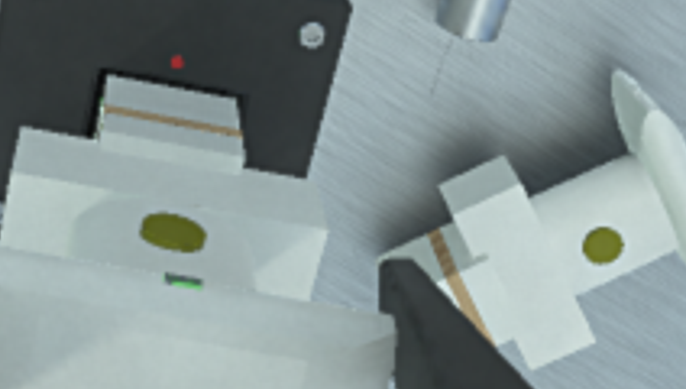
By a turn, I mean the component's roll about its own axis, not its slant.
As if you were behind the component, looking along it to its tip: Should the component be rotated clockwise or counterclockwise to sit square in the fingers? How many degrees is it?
Counterclockwise, 15°
